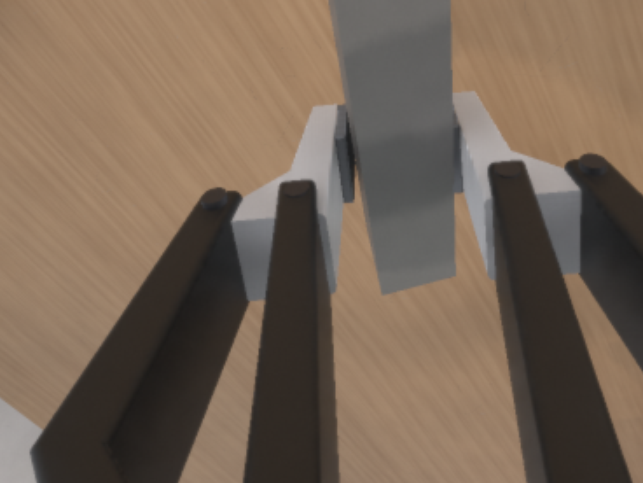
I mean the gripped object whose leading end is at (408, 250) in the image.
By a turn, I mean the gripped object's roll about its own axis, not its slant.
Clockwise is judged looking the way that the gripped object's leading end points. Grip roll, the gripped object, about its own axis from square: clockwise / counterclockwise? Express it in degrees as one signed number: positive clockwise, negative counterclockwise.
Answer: -10
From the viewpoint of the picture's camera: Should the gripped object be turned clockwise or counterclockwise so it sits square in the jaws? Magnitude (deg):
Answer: 10 degrees clockwise
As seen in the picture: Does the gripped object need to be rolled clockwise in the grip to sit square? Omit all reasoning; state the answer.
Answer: yes
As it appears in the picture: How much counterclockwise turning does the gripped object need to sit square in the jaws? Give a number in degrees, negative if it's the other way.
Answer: -10
